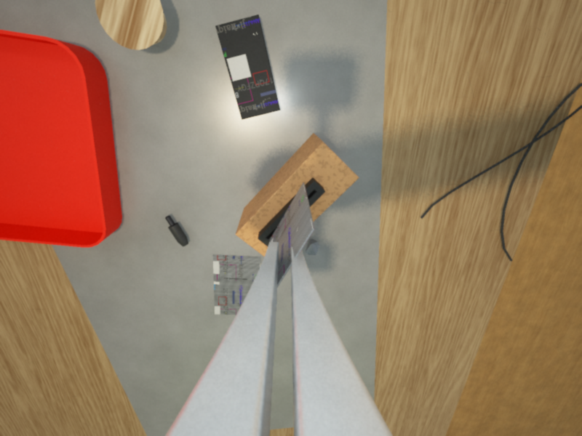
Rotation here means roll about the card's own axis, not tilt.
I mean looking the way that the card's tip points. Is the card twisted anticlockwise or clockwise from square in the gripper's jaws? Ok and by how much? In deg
29° clockwise

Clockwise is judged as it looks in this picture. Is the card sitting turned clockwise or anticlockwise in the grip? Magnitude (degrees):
29° clockwise
